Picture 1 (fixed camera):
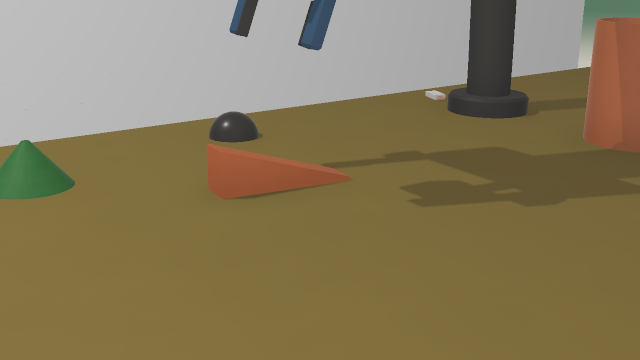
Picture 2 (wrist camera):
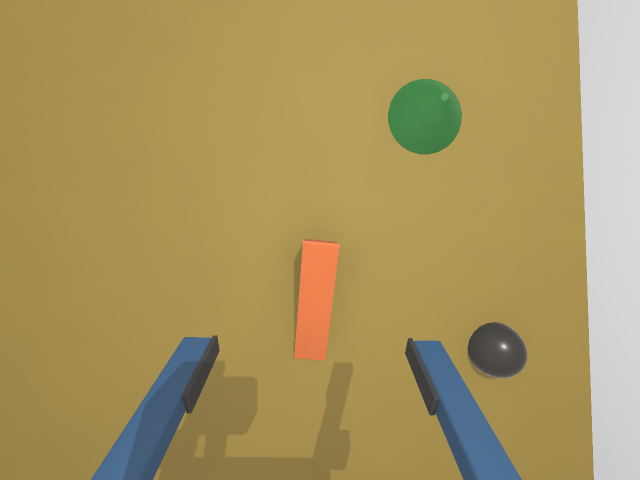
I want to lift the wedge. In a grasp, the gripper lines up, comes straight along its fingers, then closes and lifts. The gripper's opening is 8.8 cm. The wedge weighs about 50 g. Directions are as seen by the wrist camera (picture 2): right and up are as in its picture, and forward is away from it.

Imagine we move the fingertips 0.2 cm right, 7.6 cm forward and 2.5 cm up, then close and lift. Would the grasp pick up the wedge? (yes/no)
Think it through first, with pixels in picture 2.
Open fingertips: [261, 270] and [376, 272]
Their height above the table: 3.1 cm
Way in: clear.
Between the pads: nothing. They close 0.2 cm short of it.
Answer: no

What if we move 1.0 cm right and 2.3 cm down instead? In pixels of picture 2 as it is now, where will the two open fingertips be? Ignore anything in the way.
[239, 391] and [426, 393]

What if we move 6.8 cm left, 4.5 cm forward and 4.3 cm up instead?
[139, 247] and [277, 250]
